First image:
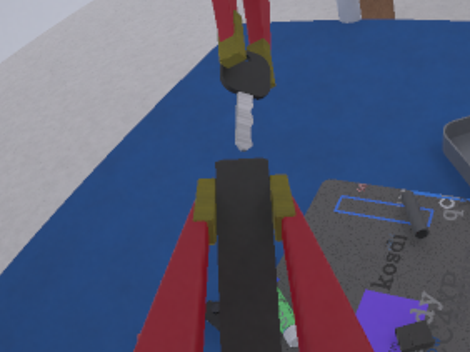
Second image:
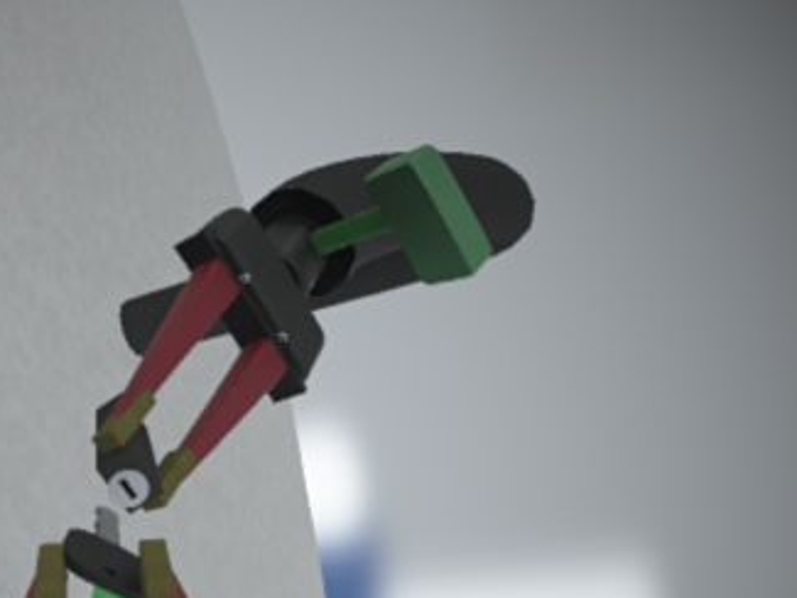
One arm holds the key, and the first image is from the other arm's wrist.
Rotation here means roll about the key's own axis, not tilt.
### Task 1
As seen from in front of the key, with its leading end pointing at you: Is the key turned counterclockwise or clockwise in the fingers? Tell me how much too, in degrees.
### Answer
Counterclockwise, 30 deg
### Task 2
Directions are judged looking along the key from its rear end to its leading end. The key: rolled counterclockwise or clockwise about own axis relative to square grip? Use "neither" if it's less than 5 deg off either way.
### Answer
Clockwise
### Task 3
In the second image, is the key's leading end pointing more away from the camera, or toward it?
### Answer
Away
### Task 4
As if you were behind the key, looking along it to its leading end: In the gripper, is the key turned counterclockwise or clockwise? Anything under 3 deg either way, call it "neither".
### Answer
Clockwise
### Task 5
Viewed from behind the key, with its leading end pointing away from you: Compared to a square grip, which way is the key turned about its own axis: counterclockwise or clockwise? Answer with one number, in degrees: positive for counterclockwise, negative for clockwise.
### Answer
-30
